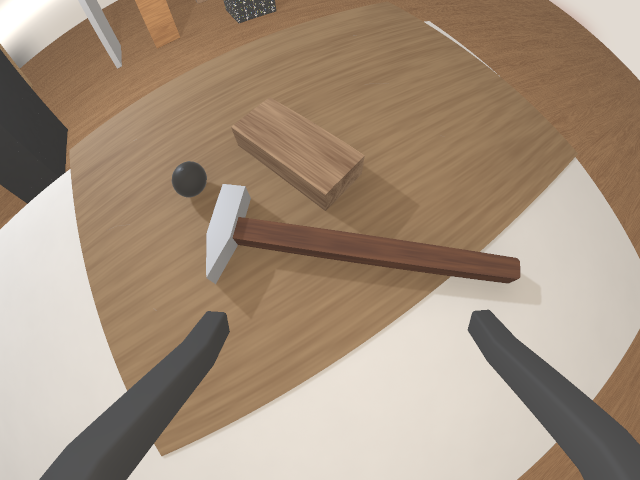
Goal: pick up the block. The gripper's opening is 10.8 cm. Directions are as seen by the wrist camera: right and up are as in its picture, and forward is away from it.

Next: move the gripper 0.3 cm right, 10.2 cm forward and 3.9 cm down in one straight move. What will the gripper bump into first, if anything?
The table

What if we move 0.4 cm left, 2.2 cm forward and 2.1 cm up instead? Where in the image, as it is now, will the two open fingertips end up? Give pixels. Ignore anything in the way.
(232, 270) and (446, 270)

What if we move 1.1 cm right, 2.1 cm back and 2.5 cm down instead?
(245, 397) and (505, 385)

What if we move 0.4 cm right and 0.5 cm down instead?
(237, 333) and (475, 330)

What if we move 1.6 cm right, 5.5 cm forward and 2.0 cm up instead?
(280, 266) and (453, 266)
